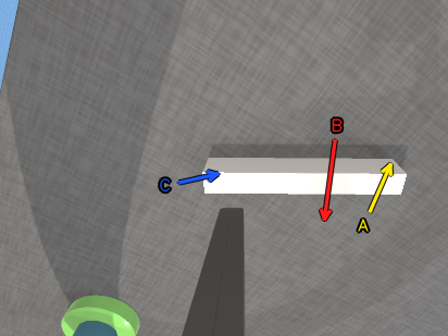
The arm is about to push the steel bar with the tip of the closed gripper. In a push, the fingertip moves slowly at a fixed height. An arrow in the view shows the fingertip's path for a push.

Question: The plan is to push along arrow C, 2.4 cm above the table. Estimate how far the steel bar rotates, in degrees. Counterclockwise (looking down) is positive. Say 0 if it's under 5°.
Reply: 0
